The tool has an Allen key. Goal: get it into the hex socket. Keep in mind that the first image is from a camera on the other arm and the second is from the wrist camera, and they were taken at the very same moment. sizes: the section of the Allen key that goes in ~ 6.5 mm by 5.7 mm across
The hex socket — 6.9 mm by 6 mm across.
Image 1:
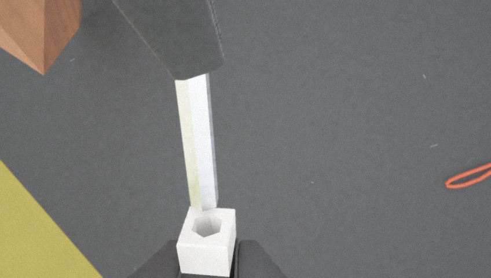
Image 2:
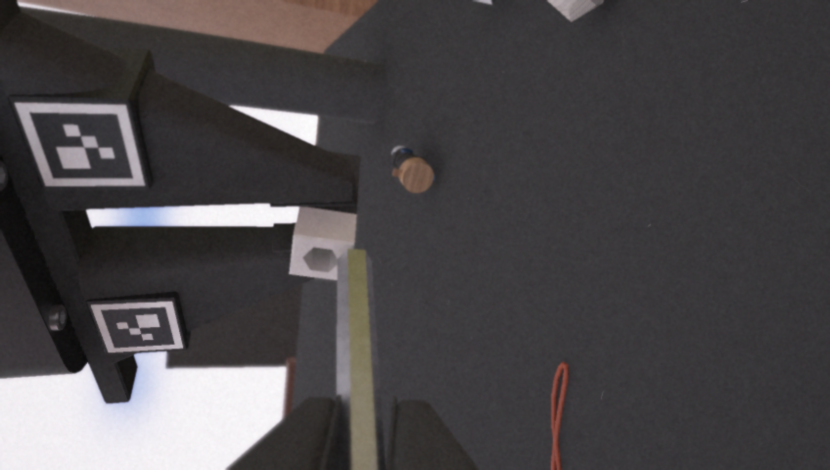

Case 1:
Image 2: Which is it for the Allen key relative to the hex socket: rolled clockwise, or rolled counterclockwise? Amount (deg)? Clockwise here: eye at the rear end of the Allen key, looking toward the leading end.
Counterclockwise, 1°
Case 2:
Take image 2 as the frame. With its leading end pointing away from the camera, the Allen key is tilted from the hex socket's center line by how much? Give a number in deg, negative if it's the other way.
1
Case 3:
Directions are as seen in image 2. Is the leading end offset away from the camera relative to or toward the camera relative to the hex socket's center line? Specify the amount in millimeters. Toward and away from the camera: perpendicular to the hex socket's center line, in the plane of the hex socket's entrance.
Toward, 1.4 mm
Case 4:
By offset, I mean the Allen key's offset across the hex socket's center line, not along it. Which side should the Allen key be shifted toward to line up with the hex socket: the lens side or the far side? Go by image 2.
the far side
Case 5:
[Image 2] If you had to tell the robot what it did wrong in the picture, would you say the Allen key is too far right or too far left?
I'd say it's too far right.
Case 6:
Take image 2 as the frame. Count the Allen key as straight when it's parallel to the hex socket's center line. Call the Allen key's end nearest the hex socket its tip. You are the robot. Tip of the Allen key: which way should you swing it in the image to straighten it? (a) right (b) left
a
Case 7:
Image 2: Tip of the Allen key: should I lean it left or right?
Right.
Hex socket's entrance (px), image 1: (207, 225)
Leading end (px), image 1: (205, 203)
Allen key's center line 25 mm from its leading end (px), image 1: (194, 99)
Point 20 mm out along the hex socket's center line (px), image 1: (198, 145)
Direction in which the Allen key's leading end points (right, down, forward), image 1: [0.03, 0.88, 0.47]
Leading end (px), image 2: (354, 259)
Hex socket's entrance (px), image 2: (321, 260)
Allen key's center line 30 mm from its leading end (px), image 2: (358, 395)
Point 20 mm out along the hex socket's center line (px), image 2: (309, 343)
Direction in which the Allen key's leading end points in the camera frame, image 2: [-0.10, -0.64, 0.76]
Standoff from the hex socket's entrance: 0.3 mm
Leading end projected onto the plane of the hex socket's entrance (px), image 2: (354, 257)
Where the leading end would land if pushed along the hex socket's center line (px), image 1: (205, 204)
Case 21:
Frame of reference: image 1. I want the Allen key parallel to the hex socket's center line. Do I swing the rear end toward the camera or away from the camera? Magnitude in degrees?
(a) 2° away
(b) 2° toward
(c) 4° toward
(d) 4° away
c
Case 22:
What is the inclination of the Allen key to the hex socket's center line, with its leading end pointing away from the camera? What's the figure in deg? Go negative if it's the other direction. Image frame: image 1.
-4
